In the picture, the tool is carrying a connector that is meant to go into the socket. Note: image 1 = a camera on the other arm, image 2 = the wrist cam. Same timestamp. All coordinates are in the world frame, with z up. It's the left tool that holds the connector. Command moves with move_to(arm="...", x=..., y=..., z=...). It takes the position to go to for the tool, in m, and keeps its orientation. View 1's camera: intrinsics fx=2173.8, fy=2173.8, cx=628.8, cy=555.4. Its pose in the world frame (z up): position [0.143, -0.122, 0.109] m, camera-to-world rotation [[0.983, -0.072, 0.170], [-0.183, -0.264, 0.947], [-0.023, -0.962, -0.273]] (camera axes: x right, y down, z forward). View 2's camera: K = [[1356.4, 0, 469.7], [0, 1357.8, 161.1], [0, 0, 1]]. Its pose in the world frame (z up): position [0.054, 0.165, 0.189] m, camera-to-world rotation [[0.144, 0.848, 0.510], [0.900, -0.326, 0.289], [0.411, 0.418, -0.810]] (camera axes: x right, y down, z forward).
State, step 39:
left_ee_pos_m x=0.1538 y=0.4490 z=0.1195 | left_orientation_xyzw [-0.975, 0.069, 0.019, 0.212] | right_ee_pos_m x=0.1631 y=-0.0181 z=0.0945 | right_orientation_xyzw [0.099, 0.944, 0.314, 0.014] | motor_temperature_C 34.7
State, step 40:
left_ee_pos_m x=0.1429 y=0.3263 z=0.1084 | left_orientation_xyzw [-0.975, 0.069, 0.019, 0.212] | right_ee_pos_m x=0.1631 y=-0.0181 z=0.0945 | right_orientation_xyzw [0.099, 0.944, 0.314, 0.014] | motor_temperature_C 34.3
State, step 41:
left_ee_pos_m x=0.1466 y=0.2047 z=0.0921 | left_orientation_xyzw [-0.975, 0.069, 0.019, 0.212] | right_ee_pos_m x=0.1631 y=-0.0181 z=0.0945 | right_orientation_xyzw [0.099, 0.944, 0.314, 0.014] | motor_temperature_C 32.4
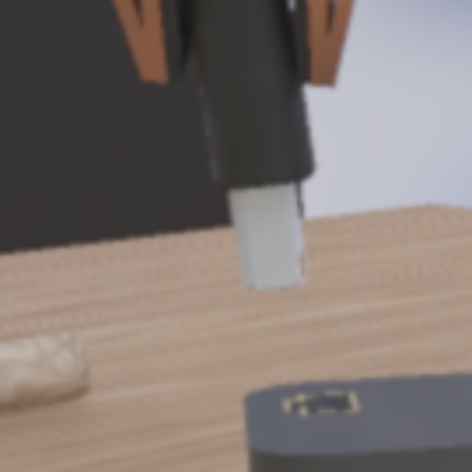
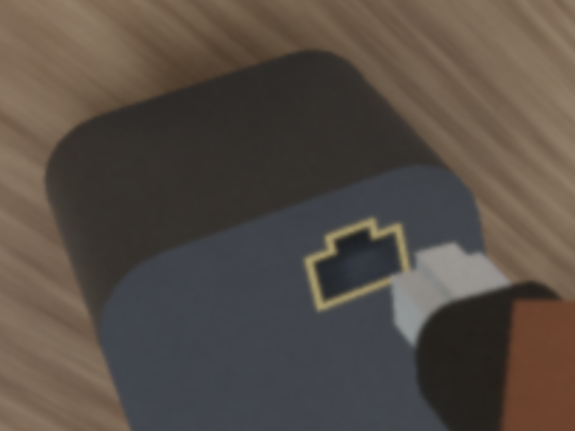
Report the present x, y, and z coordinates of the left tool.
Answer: x=0.1466 y=0.2047 z=0.0921

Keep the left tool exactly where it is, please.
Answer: move_to(arm="left", x=0.1466, y=0.2047, z=0.0921)

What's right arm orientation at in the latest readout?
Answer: [0.099, 0.944, 0.314, 0.014]
